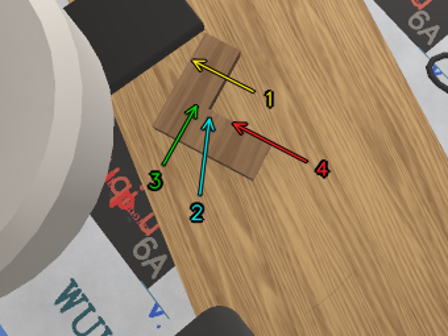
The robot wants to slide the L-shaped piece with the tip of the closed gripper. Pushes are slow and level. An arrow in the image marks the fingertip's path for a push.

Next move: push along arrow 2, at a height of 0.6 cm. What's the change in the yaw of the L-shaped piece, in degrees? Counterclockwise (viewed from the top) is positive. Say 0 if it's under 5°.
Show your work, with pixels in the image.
The push goes from (199, 194) to (209, 119).
In the image, it goes mostly up.
The center of mass is at (210, 111).
The push's line passes through the center of mass.
Pushing up, through the center of mass, slides it with almost no turn.
Answer: 0
